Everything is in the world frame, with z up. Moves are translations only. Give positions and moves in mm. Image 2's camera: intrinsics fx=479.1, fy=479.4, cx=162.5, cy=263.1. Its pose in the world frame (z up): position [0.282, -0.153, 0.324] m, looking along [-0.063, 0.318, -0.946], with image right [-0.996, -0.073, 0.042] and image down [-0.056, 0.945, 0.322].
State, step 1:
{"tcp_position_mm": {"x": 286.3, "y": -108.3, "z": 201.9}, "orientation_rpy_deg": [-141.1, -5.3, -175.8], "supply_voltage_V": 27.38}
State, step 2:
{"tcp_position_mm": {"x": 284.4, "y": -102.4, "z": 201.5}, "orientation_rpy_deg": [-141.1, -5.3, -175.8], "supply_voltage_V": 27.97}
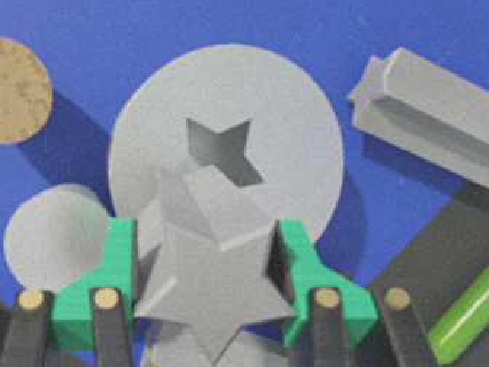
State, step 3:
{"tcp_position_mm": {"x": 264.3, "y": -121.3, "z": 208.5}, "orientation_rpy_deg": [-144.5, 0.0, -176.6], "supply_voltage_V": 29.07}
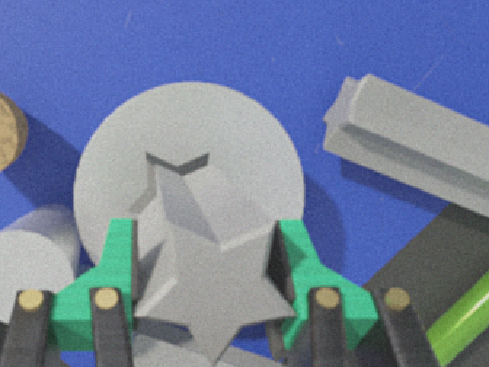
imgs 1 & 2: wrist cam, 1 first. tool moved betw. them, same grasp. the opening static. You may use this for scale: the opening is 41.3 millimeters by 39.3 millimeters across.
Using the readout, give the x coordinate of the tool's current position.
264.3
